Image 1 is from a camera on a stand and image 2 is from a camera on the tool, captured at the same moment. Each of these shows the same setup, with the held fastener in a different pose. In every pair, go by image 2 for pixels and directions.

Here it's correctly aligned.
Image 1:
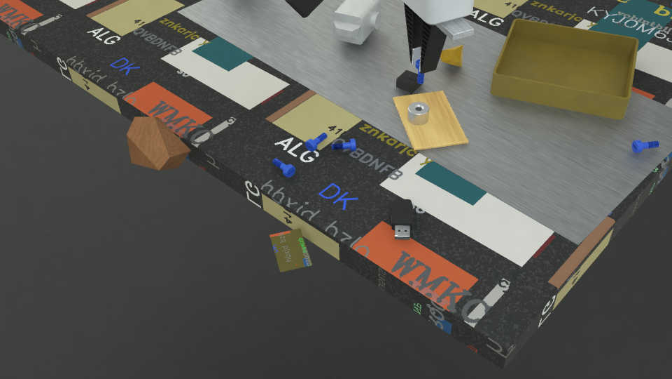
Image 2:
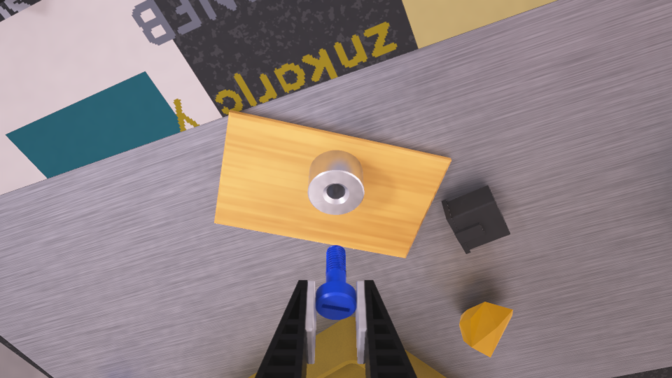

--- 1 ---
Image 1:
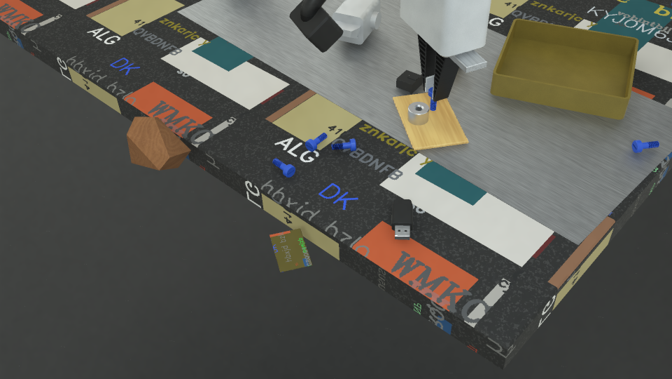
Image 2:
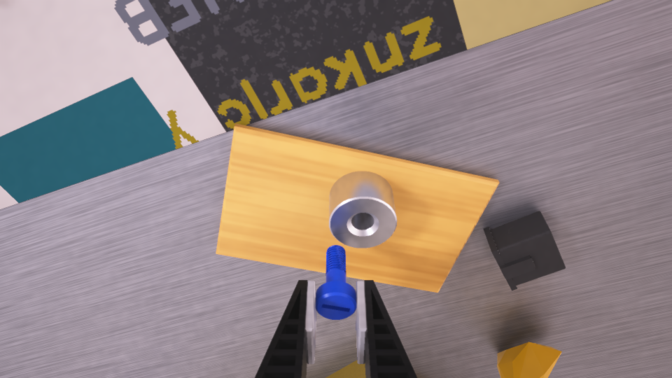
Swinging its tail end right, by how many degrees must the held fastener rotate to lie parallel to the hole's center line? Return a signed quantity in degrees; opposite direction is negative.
0.0
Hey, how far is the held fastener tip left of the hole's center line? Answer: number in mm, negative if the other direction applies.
+8
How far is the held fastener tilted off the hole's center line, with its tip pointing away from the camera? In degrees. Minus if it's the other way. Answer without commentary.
0.0
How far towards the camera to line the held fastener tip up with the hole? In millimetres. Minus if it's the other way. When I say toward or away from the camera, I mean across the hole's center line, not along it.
+11

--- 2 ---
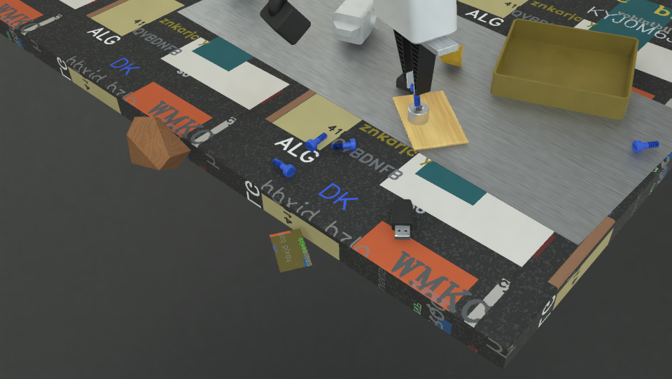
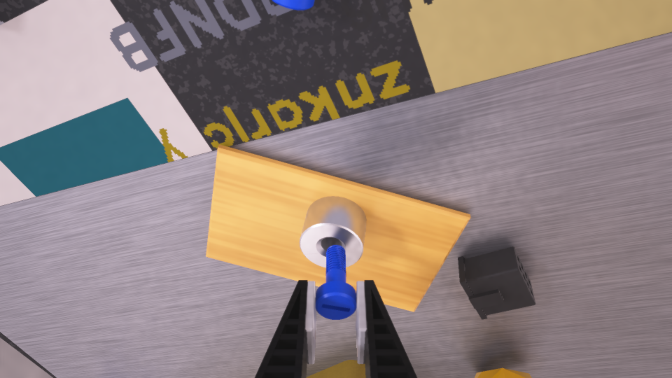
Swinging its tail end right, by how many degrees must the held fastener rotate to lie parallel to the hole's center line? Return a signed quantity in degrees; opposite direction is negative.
-7.1
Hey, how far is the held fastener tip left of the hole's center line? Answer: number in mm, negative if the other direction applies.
-2
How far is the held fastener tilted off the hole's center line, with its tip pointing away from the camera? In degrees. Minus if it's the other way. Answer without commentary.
+3.5
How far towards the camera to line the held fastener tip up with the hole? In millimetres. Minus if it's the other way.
-1

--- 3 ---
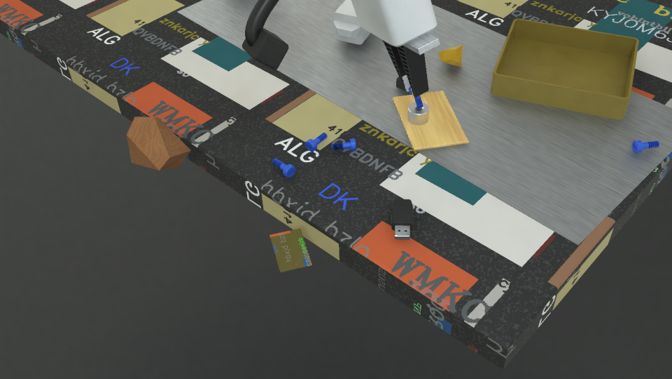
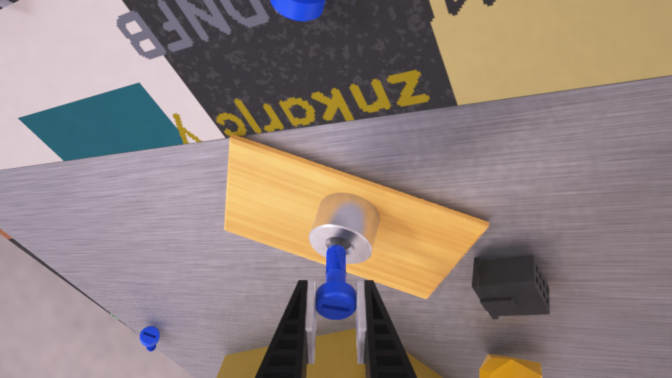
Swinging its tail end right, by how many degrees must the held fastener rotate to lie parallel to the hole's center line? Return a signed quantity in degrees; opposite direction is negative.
-11.8
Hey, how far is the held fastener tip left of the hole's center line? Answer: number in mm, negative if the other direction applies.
+1
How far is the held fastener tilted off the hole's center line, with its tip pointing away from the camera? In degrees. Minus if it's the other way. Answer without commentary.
+15.3
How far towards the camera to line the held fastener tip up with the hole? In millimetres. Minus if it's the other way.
+1
